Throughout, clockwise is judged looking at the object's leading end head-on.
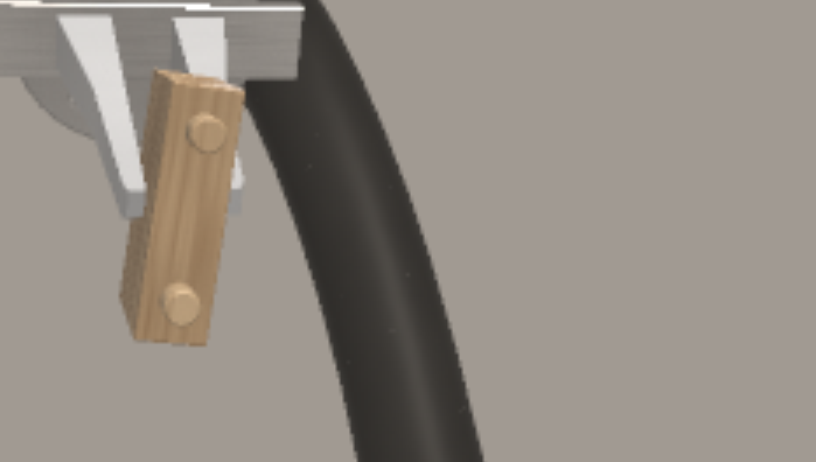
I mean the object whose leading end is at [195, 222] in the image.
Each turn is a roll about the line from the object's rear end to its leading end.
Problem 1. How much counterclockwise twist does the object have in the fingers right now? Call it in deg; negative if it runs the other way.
-8
